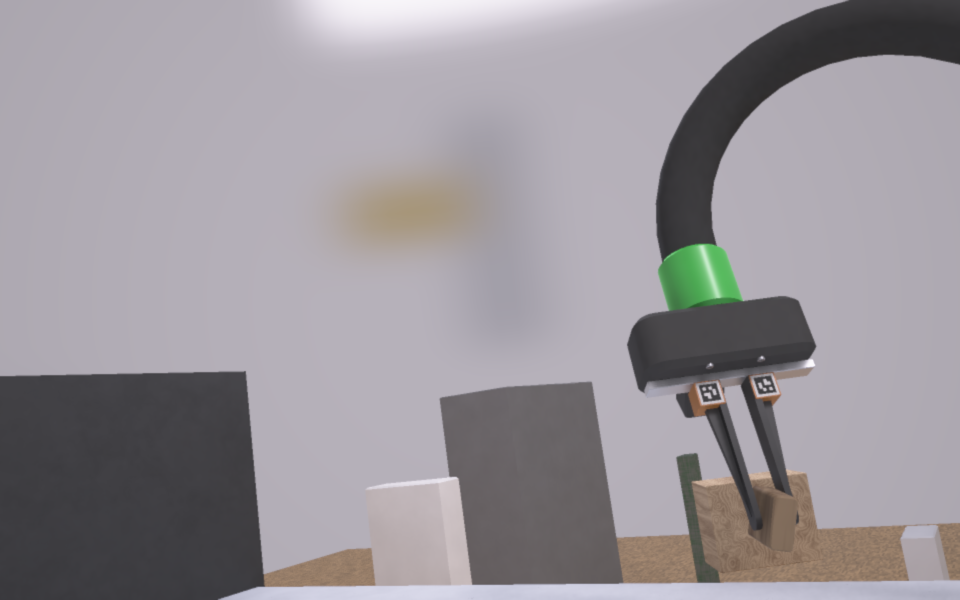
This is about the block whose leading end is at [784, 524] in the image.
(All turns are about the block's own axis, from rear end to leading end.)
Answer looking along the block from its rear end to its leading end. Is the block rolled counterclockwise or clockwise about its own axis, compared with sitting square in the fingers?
Counterclockwise
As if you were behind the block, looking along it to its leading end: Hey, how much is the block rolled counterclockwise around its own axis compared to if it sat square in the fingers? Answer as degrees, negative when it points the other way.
+15
